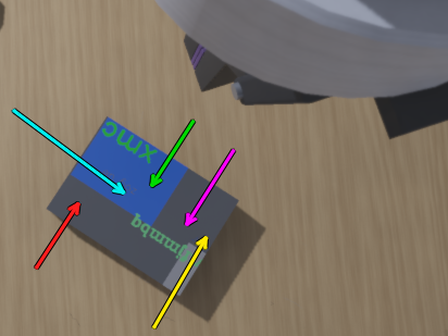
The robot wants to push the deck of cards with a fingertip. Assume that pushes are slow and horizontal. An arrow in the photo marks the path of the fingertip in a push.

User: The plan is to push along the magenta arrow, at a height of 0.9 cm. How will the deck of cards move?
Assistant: It slides, and turns clockwise by about 35° (seen from above).
